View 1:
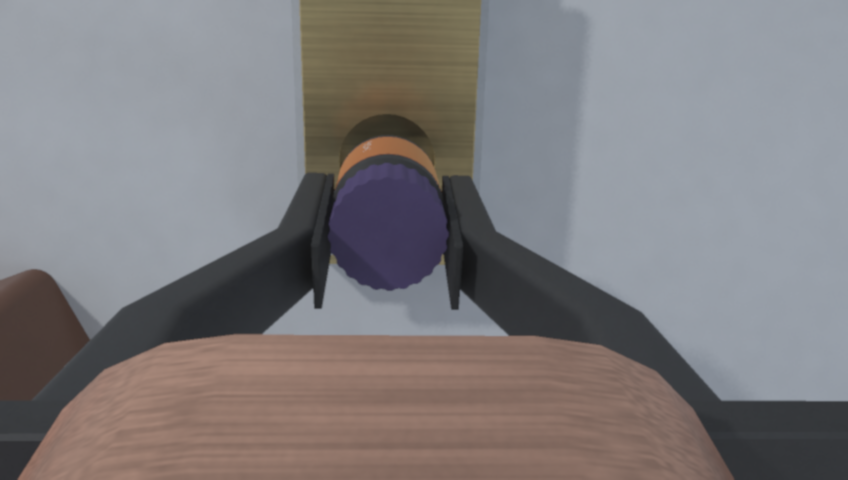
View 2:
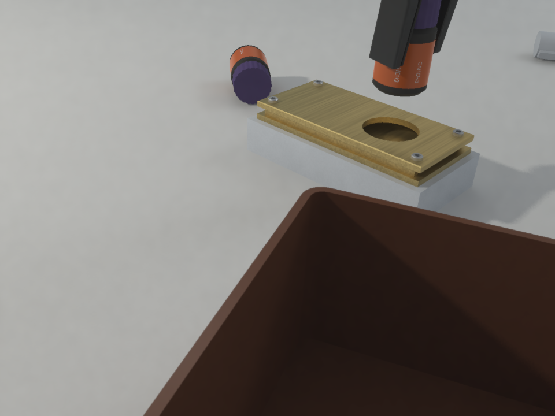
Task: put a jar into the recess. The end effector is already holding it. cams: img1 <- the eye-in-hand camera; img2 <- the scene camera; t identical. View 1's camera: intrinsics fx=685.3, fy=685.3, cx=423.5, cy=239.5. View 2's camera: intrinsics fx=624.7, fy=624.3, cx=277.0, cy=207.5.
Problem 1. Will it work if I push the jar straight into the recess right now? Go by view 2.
Yes. It's lined up and straight, so slide it straight in.
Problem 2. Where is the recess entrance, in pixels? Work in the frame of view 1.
(387, 162)
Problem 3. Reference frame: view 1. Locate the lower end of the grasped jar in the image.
(387, 181)
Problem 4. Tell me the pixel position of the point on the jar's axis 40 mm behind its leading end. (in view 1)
(388, 233)
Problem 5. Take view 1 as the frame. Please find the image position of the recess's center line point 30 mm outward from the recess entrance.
(386, 190)
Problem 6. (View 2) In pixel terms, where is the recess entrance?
(390, 128)
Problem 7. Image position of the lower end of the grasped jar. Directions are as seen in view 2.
(398, 88)
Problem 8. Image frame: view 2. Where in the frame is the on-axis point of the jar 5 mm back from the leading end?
(400, 77)
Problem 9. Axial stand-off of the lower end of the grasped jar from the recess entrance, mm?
19.5 mm
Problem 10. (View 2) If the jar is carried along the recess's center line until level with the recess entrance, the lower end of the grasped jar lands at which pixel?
(392, 129)
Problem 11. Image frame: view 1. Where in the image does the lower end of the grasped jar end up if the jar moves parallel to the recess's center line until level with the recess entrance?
(388, 164)
